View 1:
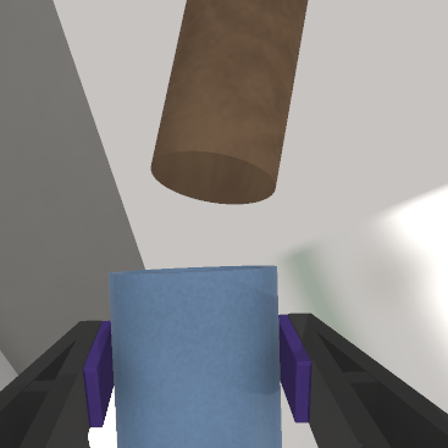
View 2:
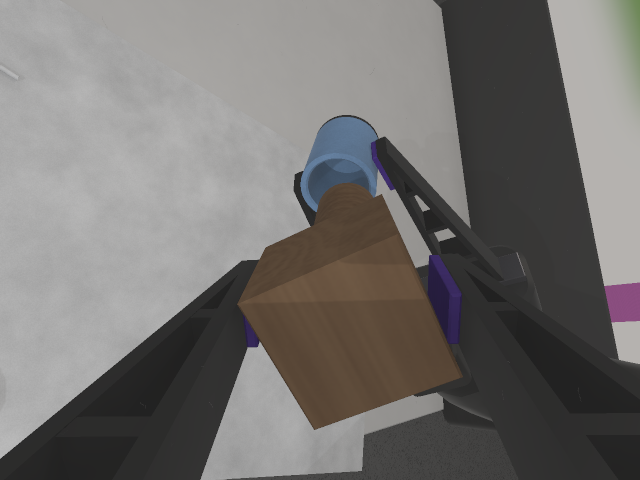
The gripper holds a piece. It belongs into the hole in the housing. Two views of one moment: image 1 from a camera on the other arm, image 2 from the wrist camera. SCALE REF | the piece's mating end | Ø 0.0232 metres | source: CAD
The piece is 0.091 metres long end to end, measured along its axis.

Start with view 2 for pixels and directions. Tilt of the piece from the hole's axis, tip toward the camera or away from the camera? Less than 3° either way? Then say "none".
Away
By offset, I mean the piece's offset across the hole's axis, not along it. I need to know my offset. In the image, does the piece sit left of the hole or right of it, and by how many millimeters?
Right of it, 5.4 mm
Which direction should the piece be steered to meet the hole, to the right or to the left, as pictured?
It should be steered to the left.
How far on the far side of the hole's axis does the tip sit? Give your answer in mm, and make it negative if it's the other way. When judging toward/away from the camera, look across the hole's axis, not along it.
0.0
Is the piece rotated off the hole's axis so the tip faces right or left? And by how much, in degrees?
Left, 3°
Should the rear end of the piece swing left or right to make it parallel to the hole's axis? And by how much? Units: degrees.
Left, 3°
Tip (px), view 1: [212, 180]
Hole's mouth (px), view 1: [191, 269]
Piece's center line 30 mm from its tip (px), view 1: [240, 35]
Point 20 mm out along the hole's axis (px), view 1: [187, 164]
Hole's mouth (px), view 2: [338, 188]
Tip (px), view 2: [347, 212]
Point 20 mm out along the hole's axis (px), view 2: [332, 214]
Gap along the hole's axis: 16.3 mm
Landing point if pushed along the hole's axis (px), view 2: [350, 190]
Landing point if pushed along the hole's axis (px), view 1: [215, 268]
